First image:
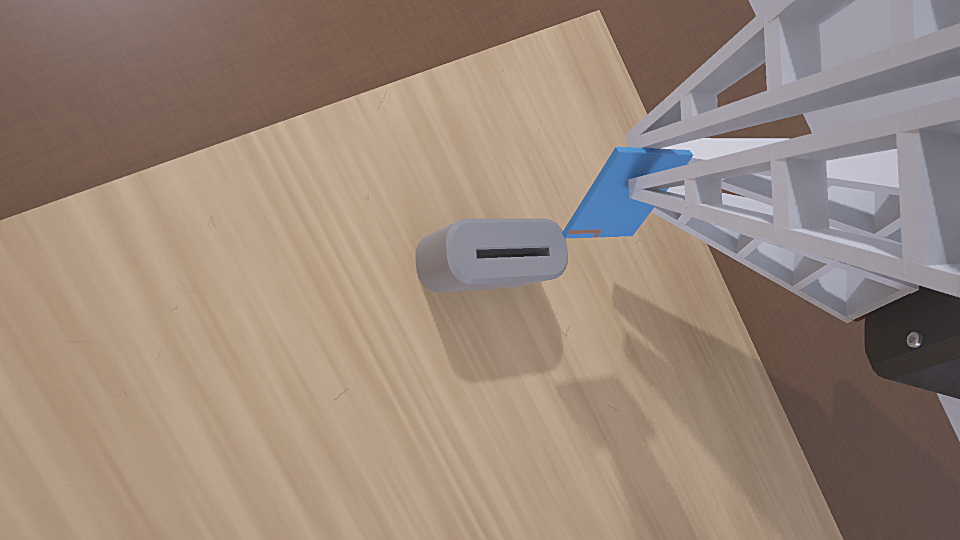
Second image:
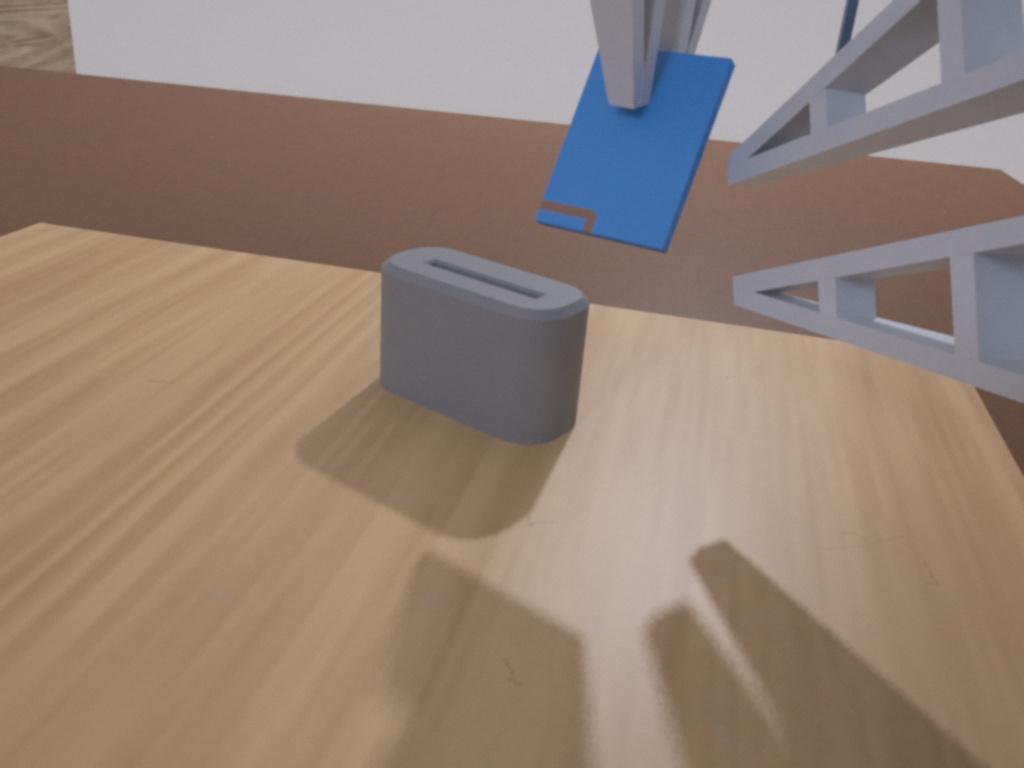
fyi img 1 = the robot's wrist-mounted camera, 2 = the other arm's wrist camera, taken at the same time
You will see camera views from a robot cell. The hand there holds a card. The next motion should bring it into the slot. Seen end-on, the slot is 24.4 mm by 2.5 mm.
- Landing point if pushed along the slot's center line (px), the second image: (590, 305)
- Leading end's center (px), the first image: (597, 235)
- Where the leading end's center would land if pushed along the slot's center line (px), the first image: (573, 242)
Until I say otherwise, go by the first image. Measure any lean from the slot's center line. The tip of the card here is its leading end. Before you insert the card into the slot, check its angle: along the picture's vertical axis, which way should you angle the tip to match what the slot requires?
Up
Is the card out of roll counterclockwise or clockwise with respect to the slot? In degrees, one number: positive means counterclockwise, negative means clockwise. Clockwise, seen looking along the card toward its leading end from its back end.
0
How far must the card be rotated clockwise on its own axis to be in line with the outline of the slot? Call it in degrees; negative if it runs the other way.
0
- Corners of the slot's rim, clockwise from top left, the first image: (477, 249), (550, 247), (550, 255), (478, 258)
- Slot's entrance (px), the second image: (482, 277)
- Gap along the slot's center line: 11.9 mm
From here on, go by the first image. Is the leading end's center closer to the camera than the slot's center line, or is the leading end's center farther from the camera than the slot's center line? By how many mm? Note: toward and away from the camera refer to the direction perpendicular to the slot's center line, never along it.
Farther, 21.0 mm
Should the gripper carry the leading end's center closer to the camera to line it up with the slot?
Yes
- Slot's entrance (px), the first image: (515, 252)
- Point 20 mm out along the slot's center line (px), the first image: (554, 240)
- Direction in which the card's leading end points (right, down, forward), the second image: [-0.35, 0.94, -0.03]
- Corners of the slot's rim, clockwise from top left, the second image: (426, 262), (435, 260), (543, 294), (534, 297)
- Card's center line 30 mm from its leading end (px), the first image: (652, 156)
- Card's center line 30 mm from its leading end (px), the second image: (661, 65)
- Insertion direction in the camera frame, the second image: [-0.07, 0.90, 0.42]
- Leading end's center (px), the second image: (598, 236)
